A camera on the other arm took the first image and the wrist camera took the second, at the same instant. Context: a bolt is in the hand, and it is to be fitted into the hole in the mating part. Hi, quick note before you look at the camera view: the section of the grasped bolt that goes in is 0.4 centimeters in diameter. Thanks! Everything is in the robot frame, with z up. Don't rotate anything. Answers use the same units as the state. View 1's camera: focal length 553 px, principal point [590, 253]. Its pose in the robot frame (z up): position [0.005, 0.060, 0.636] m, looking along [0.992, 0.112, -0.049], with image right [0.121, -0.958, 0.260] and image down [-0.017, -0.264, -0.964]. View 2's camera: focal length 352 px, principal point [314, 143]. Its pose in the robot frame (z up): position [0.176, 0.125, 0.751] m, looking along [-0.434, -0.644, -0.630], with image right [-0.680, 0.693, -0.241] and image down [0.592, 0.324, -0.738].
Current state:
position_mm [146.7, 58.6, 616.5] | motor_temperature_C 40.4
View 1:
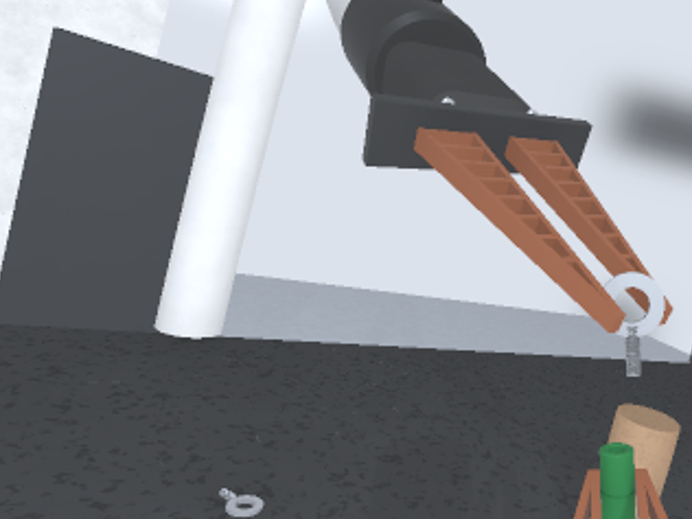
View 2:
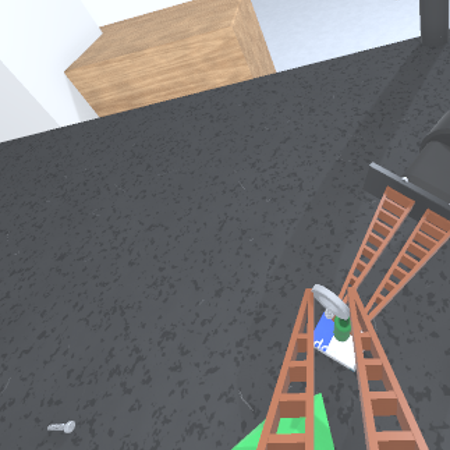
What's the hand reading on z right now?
616.5
